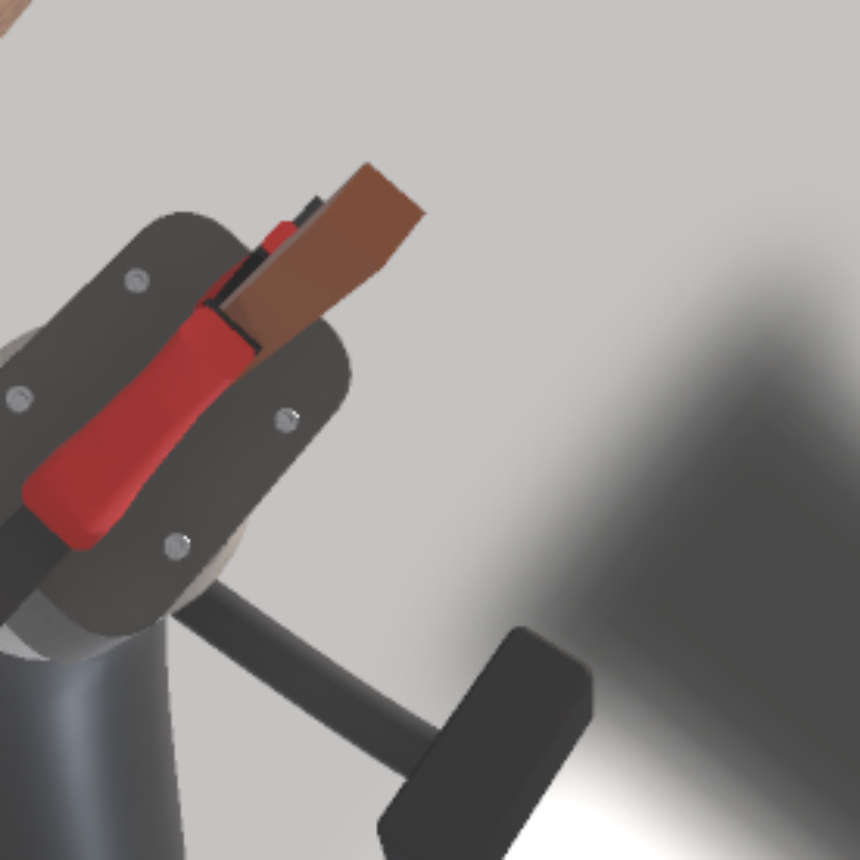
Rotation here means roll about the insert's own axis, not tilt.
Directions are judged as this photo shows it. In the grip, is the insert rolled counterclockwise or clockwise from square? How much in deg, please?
counterclockwise, 3 deg

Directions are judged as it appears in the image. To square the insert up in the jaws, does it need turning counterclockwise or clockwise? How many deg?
clockwise, 3 deg
